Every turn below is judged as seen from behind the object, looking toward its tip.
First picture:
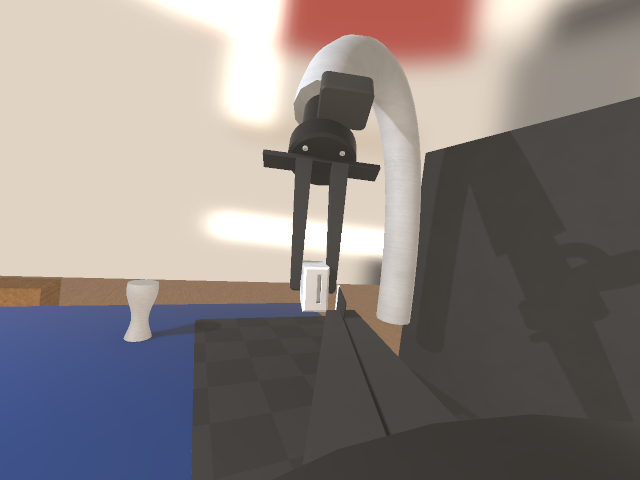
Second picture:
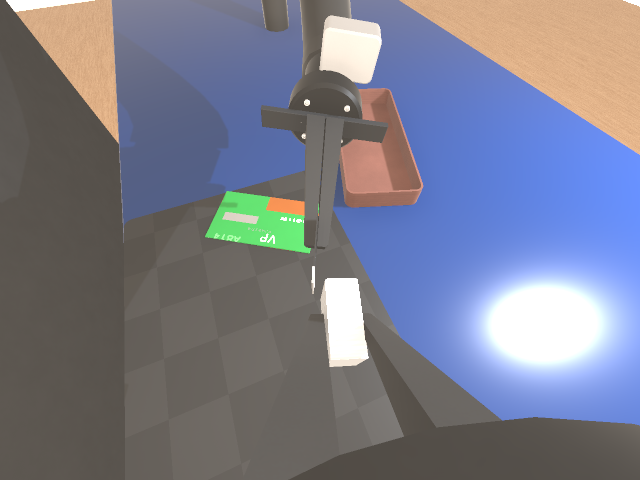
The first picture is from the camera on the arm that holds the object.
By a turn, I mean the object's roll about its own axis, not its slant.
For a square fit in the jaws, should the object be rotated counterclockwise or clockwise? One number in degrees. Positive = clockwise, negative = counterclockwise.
-6
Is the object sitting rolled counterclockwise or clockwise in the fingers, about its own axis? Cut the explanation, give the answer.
clockwise
